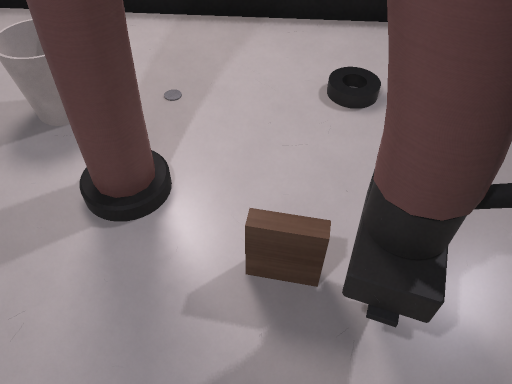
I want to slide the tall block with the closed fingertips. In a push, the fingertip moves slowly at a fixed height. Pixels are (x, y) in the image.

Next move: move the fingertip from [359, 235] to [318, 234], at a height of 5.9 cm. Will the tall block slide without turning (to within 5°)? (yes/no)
yes
